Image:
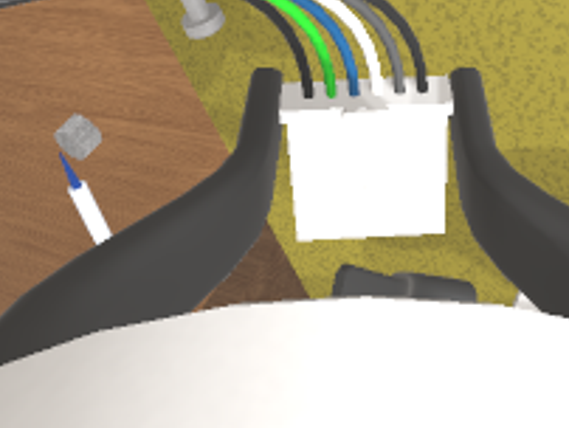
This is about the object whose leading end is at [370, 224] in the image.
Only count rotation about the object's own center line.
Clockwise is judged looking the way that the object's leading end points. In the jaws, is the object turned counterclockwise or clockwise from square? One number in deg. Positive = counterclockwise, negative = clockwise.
2
